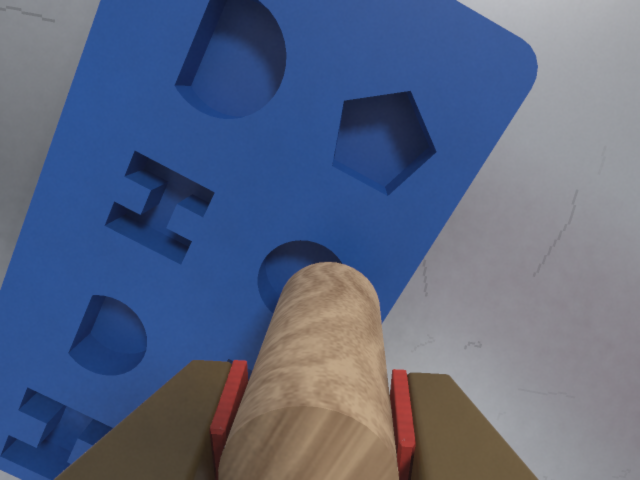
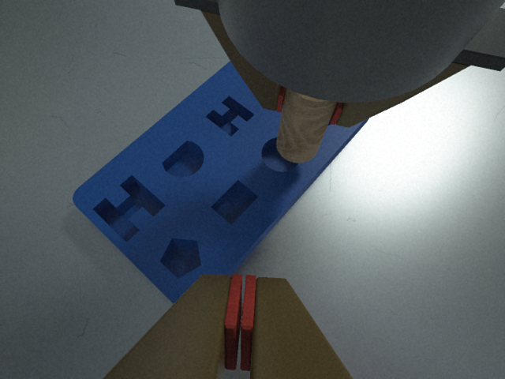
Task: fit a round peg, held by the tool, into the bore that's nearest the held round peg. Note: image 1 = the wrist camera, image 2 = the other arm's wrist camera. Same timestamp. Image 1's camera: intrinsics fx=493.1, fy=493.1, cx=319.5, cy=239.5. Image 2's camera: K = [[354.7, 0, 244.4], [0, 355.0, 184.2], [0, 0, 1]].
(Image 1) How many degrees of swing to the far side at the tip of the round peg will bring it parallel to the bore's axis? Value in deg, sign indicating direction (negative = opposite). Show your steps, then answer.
Tip at (328, 309)
50 mm back along its center line: (311, 451)
If it were straight, that would be at (311, 451)
The difference has a component of 0.0 px to the near side
At about 5.56 px/mm, that's 0.0 / 5.56 = 0.0 mm
Its back end leans asin(0.0 / 50) = 0° that way
So: 0

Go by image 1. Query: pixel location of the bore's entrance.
(302, 283)

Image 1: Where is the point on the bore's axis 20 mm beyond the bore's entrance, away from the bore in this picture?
(293, 315)

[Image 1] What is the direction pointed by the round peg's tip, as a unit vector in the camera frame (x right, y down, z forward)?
[0.07, -0.29, 0.95]

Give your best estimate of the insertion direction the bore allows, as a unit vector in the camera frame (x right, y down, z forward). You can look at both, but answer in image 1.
[0.07, -0.29, 0.95]

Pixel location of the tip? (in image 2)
(297, 144)

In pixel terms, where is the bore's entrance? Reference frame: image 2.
(281, 153)

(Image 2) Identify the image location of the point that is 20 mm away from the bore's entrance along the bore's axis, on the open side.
(284, 136)

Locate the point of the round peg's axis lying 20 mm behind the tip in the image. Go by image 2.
(302, 125)

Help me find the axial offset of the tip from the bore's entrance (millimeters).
15.5

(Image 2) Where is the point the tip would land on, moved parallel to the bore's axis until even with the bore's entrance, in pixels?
(293, 157)

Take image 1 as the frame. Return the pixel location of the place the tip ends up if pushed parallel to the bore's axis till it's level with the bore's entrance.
(331, 286)

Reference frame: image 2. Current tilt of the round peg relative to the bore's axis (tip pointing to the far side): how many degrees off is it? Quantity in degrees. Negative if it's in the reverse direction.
0
